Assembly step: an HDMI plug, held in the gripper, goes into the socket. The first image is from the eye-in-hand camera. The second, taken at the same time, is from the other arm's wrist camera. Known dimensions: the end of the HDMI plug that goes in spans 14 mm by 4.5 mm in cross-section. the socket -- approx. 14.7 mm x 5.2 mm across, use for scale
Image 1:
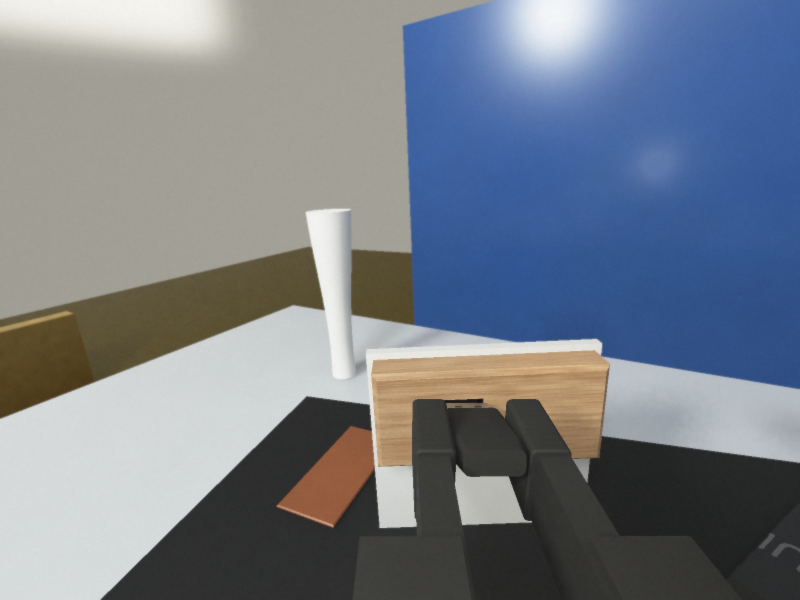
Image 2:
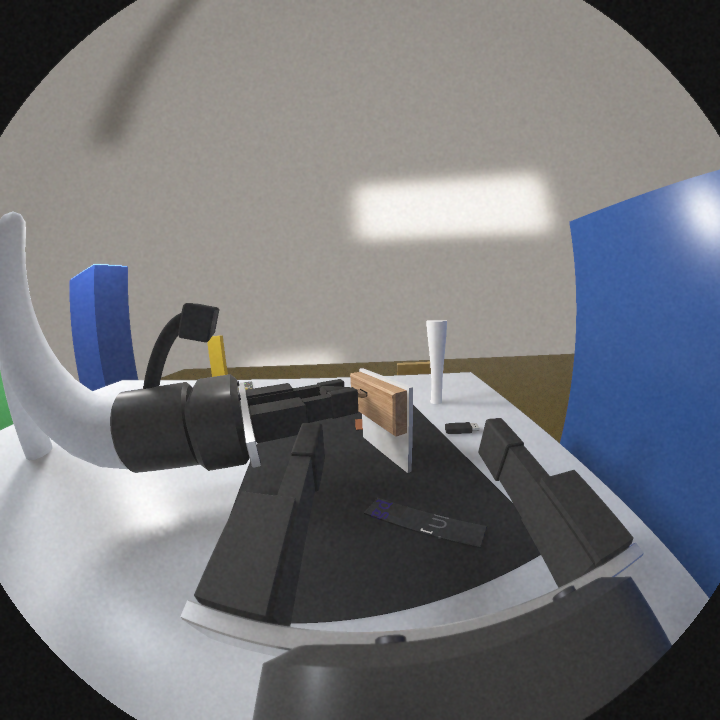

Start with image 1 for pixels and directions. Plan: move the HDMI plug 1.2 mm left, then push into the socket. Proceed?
No. Tilt the HDMI plug's tail end 4° left and 13° farther from the camera, pivoting on its tip. Turn it 3° counterclockwise, as seen from its tail end. Then make that move, and slide it straight in.
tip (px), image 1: x=465, y=409
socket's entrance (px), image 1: x=461, y=406
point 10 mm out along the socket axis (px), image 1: x=465, y=424
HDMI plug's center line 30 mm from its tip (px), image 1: x=486, y=448
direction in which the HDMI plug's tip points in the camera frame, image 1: [-0.01, -0.05, 1.00]
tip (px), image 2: x=362, y=393
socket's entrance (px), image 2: x=363, y=392
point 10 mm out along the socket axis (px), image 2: x=353, y=395
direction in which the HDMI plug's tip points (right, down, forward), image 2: [0.87, 0.10, 0.49]
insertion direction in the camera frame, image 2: [0.89, -0.14, 0.43]
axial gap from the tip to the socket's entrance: 1.8 mm
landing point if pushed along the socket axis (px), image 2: x=364, y=393
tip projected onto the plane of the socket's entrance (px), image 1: x=465, y=406
